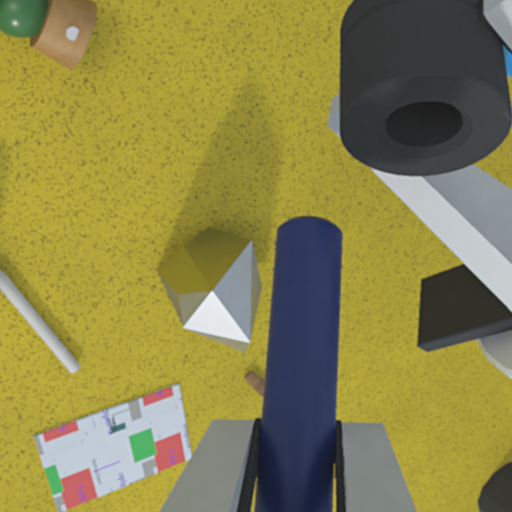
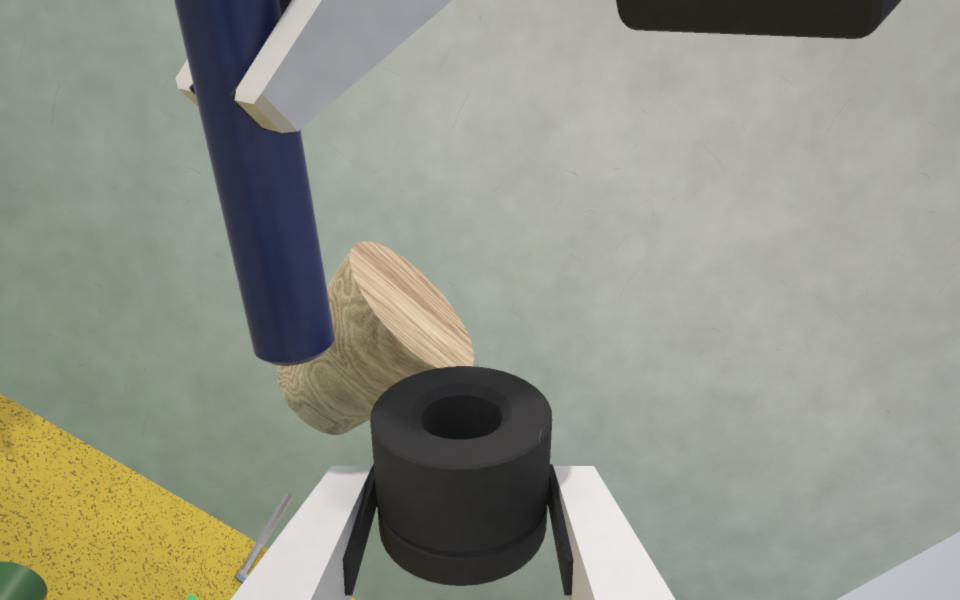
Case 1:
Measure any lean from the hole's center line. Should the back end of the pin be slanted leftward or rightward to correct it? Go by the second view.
It should be slanted rightward.
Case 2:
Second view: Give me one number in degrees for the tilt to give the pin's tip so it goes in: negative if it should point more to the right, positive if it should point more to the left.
+3°
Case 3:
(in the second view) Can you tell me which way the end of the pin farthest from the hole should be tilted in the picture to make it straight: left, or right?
Right
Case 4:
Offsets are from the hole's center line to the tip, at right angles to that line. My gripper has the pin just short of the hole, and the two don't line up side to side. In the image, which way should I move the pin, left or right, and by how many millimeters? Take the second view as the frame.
Right, 26.3 mm
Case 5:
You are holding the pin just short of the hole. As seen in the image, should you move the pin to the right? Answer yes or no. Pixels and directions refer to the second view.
Yes
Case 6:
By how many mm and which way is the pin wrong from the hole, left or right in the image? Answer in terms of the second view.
26.3 mm left
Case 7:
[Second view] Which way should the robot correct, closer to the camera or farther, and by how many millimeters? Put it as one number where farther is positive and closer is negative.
-7.4 mm
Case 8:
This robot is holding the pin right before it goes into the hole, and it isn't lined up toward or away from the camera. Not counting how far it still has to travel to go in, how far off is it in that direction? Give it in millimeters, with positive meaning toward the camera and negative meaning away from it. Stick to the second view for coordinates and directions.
-7.4 mm
